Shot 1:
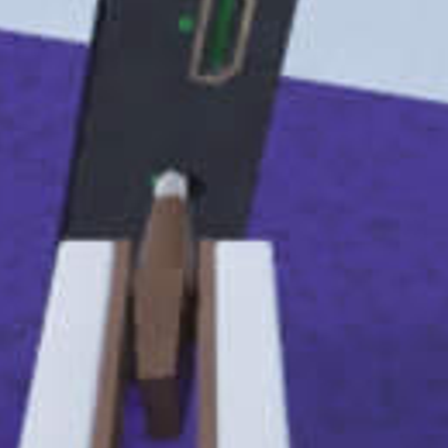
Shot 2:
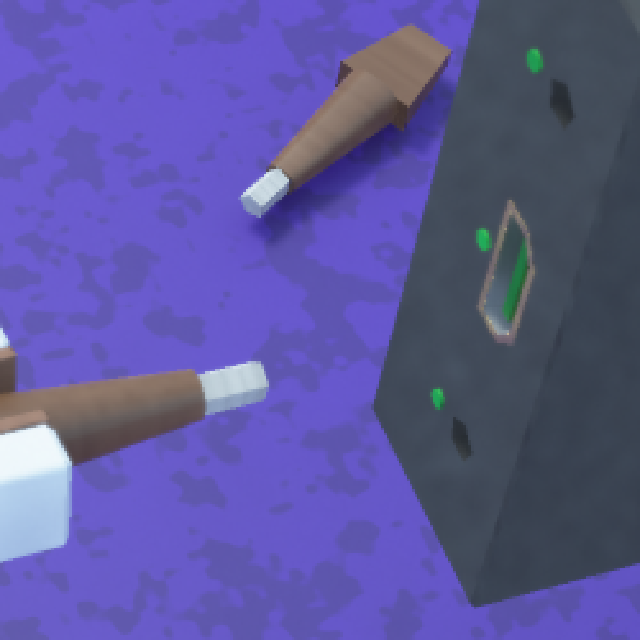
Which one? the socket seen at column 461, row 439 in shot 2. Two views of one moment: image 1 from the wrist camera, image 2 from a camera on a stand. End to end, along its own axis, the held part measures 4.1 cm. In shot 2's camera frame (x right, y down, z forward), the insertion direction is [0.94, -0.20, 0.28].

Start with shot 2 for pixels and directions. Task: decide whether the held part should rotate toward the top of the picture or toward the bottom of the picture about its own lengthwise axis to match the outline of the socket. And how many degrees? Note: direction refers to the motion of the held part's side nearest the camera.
Unclear from this view: somewhere between 1° down and 30° down. I'd look again from closer, or from another side.
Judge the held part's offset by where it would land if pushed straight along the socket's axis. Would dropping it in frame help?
Yes
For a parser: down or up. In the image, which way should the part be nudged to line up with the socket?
down
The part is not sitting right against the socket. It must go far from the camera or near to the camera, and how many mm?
Far from the camera, by 8.1 mm.
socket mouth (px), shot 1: (190, 187)
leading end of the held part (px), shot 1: (171, 183)
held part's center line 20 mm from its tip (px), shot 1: (167, 276)
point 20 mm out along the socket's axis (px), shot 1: (188, 266)
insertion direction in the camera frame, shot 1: [0.00, -0.34, 0.94]
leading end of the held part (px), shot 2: (260, 378)
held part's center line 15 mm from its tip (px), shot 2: (110, 415)
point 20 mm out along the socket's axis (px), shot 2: (271, 487)
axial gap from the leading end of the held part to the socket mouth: 21.1 mm
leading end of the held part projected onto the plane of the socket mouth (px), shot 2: (465, 328)
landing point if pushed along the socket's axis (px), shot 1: (175, 107)
